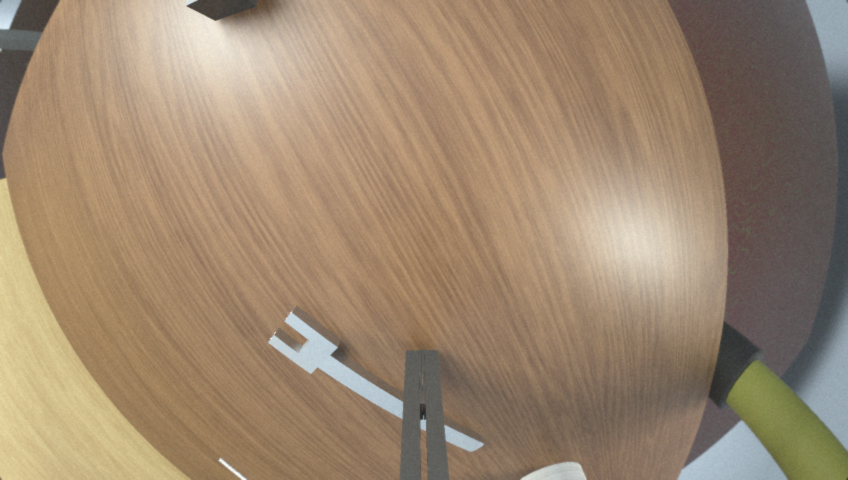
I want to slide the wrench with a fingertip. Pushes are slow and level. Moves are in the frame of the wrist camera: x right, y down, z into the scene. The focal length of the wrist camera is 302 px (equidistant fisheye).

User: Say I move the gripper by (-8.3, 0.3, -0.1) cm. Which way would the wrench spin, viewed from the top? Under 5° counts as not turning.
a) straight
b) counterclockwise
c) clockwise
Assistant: b
